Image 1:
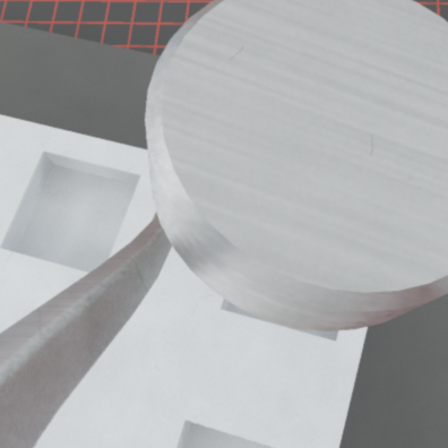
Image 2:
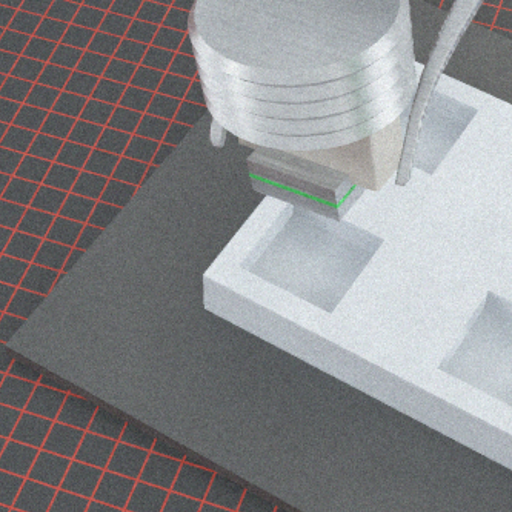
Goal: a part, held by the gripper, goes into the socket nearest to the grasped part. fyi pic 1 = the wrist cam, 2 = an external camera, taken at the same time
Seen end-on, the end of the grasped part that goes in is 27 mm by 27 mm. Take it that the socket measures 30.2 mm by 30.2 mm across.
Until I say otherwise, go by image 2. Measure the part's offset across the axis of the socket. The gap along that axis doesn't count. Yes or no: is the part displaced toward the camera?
No

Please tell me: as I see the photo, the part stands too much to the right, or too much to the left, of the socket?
Too much to the right

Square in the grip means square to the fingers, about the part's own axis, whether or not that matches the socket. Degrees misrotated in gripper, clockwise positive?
+18.9°

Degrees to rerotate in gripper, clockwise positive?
-18.9°

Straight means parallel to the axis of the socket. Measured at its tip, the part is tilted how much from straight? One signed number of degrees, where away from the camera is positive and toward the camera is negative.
-6.2°

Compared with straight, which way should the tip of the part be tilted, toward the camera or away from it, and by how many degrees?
Away from the camera, 6.2°

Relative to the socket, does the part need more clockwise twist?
No.

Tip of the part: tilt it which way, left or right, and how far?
10.2° to the left
